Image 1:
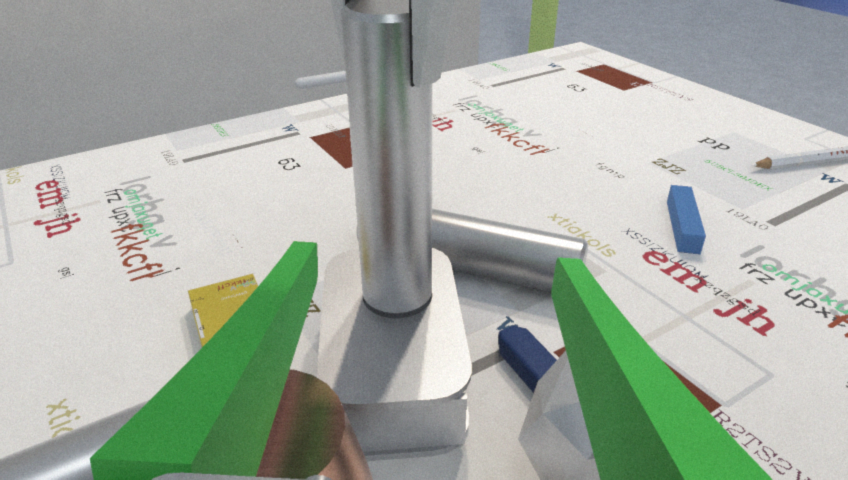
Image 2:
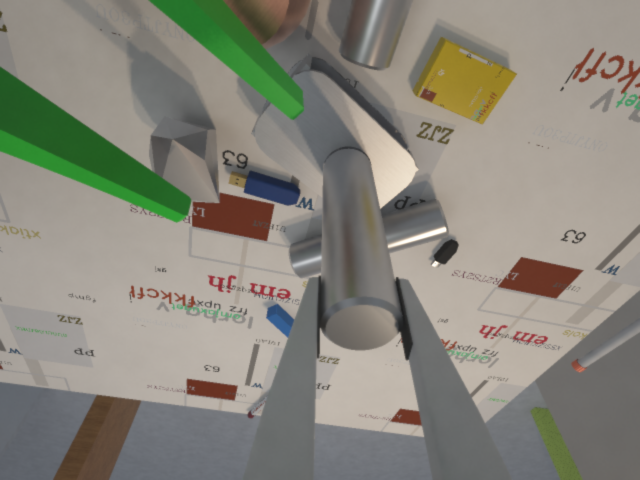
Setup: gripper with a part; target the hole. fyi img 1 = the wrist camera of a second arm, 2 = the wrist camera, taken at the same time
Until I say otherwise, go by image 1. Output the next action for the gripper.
It's lined up and straight, so push it straight in.
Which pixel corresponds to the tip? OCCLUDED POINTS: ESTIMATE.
(397, 293)
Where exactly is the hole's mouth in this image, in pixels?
(397, 295)
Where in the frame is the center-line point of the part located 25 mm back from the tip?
(395, 246)
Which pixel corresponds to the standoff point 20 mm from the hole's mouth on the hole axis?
(396, 258)
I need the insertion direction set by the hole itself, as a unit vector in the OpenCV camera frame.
[0.00, 0.83, 0.56]
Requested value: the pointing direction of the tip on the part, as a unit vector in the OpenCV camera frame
[0.00, 0.83, 0.56]
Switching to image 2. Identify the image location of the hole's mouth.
(347, 169)
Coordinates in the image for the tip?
(347, 170)
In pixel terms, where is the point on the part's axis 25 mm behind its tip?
(349, 190)
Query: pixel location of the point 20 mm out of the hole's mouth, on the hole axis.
(348, 185)
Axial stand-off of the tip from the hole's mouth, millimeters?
1.0 mm
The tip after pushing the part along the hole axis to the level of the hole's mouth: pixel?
(347, 169)
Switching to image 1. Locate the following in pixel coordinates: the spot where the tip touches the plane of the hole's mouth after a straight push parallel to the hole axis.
(397, 295)
